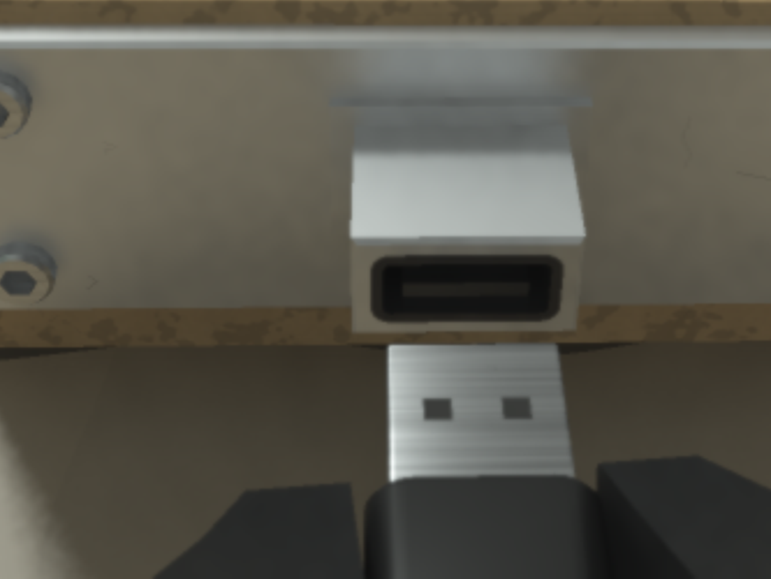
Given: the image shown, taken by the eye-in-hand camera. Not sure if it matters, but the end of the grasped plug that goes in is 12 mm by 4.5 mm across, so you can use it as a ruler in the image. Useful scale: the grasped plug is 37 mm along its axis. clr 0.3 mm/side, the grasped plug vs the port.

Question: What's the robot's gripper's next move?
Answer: It's lined up and straight, so push it straight in.

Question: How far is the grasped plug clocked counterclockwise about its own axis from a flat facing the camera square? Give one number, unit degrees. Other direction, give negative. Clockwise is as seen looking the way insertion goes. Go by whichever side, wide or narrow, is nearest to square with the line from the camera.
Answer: -5

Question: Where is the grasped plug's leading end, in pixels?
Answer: [471, 364]

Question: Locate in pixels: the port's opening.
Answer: [466, 288]

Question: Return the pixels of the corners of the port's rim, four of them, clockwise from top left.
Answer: [382, 264], [552, 263], [548, 312], [382, 313]

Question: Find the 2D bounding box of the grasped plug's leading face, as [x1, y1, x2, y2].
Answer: [386, 341, 557, 387]

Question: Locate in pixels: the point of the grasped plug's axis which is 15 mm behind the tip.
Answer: [484, 557]

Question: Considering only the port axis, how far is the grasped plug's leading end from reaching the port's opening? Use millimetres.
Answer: 7 mm

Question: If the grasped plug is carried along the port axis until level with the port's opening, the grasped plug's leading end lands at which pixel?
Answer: [466, 288]

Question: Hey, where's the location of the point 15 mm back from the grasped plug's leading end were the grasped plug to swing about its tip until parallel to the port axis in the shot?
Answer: [483, 557]
